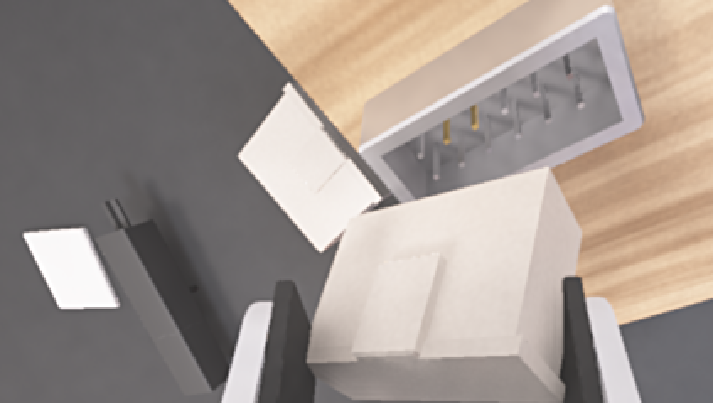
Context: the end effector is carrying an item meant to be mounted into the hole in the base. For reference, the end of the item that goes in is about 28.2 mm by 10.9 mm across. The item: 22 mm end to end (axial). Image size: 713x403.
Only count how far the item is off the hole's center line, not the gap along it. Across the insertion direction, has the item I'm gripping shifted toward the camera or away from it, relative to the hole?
It has shifted away from the camera.
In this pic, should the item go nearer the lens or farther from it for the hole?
Nearer
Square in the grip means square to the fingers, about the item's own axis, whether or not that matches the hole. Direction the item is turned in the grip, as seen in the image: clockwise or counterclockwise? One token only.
counterclockwise
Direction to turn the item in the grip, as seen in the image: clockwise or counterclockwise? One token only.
clockwise
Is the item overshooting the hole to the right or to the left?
left
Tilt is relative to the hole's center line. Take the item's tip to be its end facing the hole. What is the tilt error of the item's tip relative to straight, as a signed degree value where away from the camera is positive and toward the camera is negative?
-7°
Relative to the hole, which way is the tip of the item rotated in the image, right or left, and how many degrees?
Right, 14 degrees
